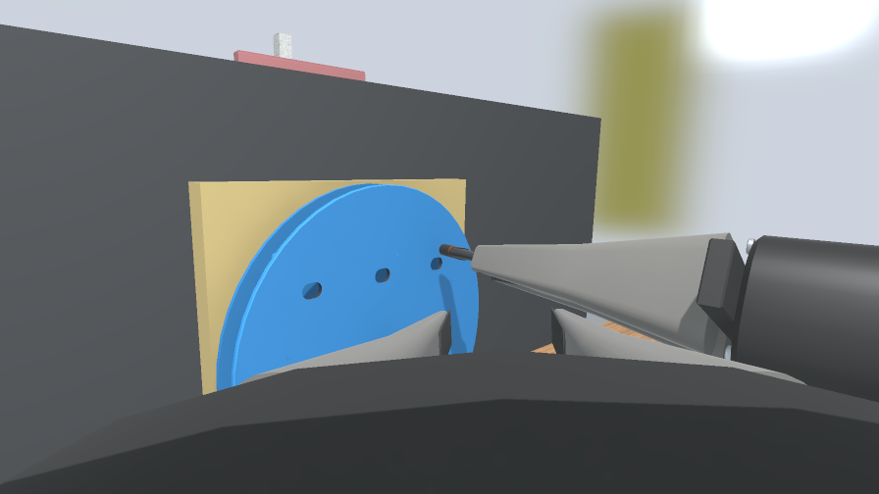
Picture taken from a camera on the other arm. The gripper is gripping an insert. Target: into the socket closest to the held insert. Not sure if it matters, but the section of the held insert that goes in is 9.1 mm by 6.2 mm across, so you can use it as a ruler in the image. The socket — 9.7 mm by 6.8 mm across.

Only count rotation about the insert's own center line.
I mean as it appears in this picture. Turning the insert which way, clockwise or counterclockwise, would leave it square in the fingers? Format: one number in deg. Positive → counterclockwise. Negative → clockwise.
-13
